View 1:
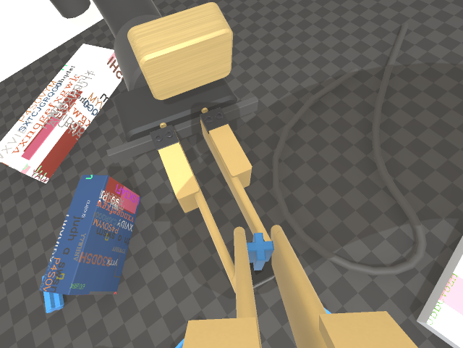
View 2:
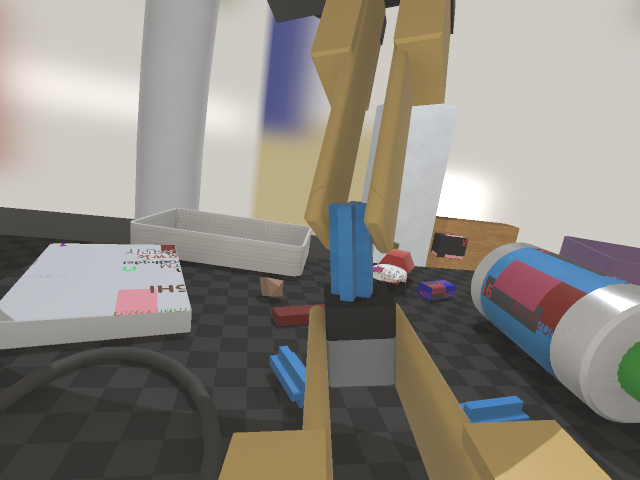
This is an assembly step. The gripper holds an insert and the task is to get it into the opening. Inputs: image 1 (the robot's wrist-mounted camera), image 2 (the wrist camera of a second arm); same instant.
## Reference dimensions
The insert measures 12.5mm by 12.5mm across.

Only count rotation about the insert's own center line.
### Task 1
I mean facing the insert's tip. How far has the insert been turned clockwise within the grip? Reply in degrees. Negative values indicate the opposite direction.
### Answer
1
